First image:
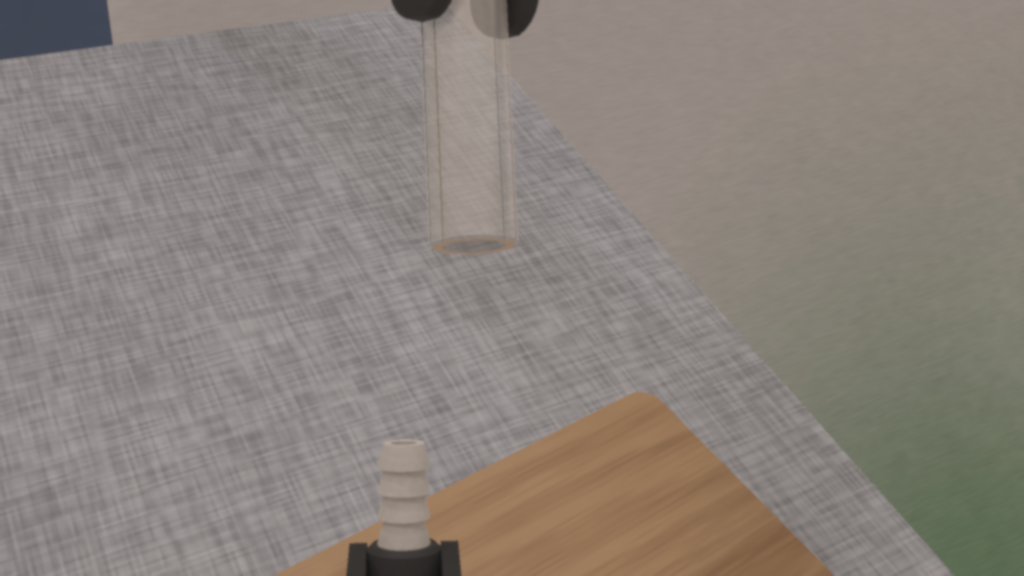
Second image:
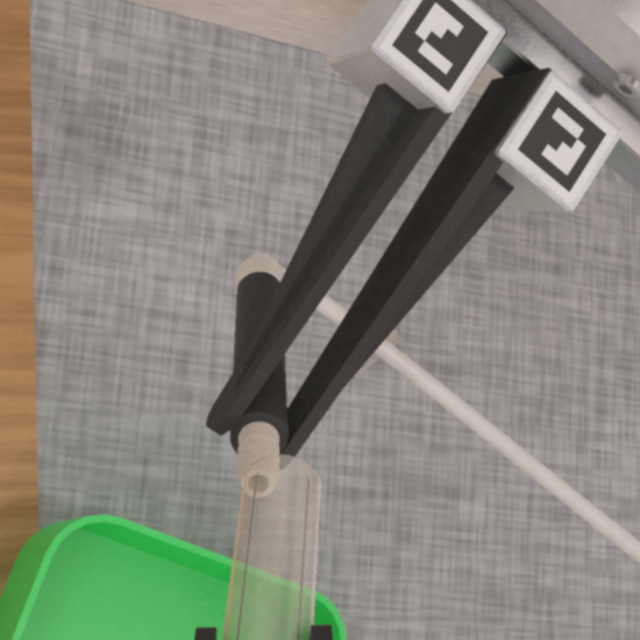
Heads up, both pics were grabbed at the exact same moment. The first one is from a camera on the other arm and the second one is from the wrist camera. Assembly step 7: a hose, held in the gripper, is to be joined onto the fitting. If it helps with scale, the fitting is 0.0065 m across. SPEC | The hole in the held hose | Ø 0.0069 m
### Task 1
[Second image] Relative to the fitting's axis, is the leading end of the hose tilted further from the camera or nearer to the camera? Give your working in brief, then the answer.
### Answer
Leading end at (282, 482)
20 mm back along its center line: (271, 603)
If it were straight, that would be at (284, 583)
The difference has a component of 21.4 px further from the camera
At about 7.05 px/mm, that's 21.4 / 7.05 = 3.0 mm
Its back end leans asin(3.0 / 20) = 9° that way, so its leading end points nearer to the camera
Answer: Nearer
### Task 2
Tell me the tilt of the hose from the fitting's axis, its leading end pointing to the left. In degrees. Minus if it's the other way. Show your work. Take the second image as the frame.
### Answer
Leading end at (282, 482)
20 mm back along its center line: (271, 603)
If it were straight, that would be at (284, 583)
The difference has a component of 13.6 px to the left
At about 8.89 px/mm, that's 13.6 / 8.89 = 1.5 mm
Its back end leans asin(1.5 / 20) = 4° that way, so its leading end points to the right
Answer: -4
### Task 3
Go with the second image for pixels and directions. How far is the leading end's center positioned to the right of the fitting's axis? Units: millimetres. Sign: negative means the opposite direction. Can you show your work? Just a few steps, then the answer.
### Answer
Leading end at (282, 482), fitting at (258, 483)
Gap along the axis ≈ 24.0 mm
Pushed straight on, it lands at (280, 388)
Its miss has a component of 22.2 px to the right
Scale that way ≈ 6.81 px/mm
Offset = 22.2 / 6.81 = 3.3 mm
Answer: 3.3
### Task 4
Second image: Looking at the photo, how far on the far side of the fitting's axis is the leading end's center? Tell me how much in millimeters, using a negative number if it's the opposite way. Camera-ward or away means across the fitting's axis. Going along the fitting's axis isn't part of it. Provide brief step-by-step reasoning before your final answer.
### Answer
The second image: leading end at (282, 482), fitting at (258, 483)
The first image: leading end at (473, 246), fitting at (404, 442)
Let g be the gap along the axis, d the offset away from the second image's camera, and s the offset to the right in the second image
s ≈ 3.3 mm
In the second image it looks -0.2 mm out along the axis: 0.56 g + 0.83 d - 0.01 s = -0.2
In the first image it looks 21.3 mm out along the axis: 0.99 g + 0.13 d - 0.1 s = 21.3
Solving: g = 24.0 mm, d = -16.4 mm
Answer: -16.4
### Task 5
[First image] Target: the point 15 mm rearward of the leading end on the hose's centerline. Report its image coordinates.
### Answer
(468, 115)
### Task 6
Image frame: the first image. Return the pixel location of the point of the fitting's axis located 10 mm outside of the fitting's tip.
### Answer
(404, 362)
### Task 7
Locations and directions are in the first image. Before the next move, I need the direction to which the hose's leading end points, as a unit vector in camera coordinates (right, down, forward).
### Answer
[0.05, 0.99, -0.15]
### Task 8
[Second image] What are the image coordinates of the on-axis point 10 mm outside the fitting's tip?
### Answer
(258, 523)
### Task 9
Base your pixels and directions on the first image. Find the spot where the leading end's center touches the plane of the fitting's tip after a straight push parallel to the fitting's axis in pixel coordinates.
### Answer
(473, 463)
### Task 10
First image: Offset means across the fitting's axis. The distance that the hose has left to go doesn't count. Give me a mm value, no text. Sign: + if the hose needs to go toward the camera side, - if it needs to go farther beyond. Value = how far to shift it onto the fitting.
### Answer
-14.7
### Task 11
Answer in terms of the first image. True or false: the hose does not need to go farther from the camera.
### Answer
False
